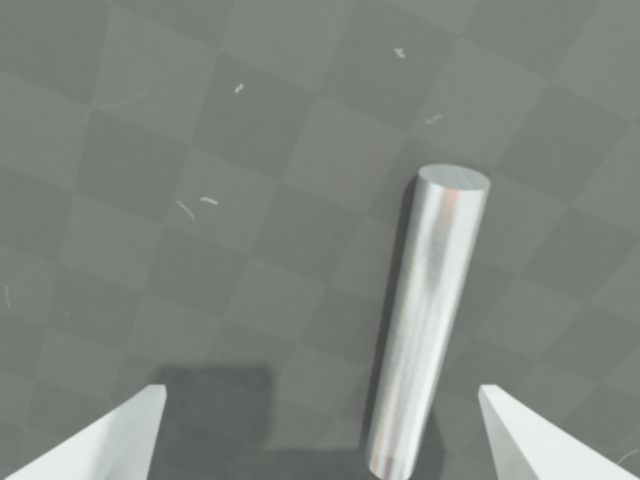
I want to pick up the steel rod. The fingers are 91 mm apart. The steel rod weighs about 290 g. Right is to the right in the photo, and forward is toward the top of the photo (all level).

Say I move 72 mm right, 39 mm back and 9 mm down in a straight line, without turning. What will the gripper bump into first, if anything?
Nothing
